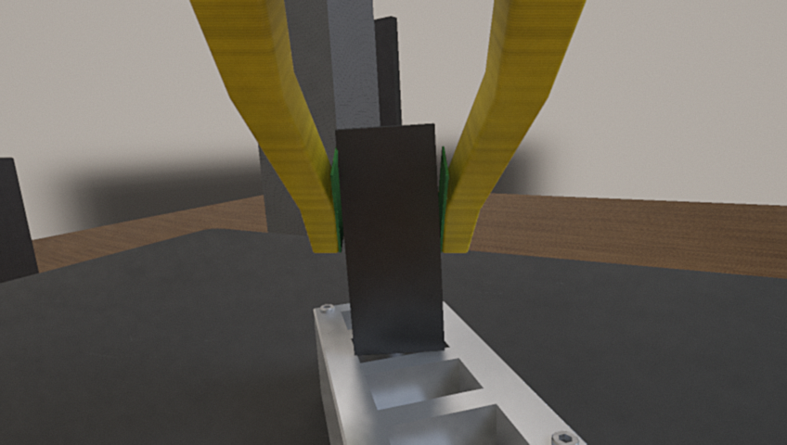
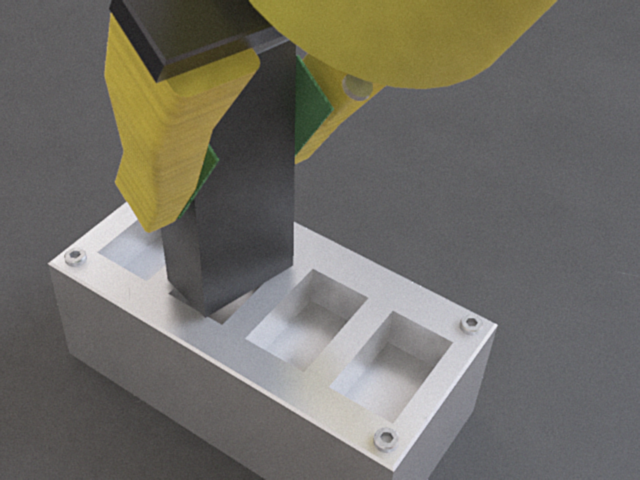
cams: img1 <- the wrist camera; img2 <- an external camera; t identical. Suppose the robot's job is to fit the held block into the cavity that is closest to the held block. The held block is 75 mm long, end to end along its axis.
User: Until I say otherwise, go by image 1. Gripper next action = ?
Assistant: Turn the held block 15° counterclockwise, as seen from its tail end. Then slide it straight in.
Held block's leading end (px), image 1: [399, 341]
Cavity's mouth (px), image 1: [399, 342]
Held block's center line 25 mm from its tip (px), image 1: [395, 274]
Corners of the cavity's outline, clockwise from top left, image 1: [350, 338], [432, 325], [450, 347], [360, 363]
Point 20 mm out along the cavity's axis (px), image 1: [396, 289]
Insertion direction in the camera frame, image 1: [0.05, 0.98, 0.20]
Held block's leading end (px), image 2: [231, 273]
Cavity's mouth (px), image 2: [230, 274]
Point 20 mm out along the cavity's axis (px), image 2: [228, 223]
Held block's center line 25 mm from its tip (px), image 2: [227, 207]
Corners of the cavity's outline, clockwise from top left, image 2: [168, 293], [238, 229], [290, 256], [222, 325]
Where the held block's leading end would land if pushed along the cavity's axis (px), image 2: [231, 274]
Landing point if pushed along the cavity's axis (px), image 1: [399, 342]
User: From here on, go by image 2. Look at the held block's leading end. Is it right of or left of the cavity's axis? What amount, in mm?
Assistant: 0.1 mm right
